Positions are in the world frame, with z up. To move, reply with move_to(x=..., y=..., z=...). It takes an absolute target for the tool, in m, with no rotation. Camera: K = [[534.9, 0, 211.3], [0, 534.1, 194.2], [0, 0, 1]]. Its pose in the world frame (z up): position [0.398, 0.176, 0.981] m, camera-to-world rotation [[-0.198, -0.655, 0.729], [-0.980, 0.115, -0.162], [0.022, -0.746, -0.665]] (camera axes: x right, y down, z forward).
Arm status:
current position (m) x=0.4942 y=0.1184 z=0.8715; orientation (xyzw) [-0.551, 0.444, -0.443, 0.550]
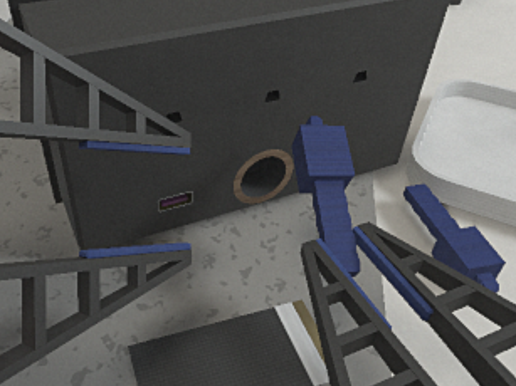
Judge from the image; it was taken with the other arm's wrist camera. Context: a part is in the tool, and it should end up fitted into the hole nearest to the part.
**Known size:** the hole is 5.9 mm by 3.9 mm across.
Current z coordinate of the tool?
0.8715 m
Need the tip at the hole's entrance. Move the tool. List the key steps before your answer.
Now at x=0.4942 y=0.1184 z=0.8715
Move by x=0.0103 y=0.0110 z=0.0030
x: 0.4942 + 0.0103 = 0.5045
y: 0.1184 + 0.0110 = 0.1294
z: 0.8715 + 0.0030 = 0.8745
So: move_to(x=0.5045, y=0.1294, z=0.8745)
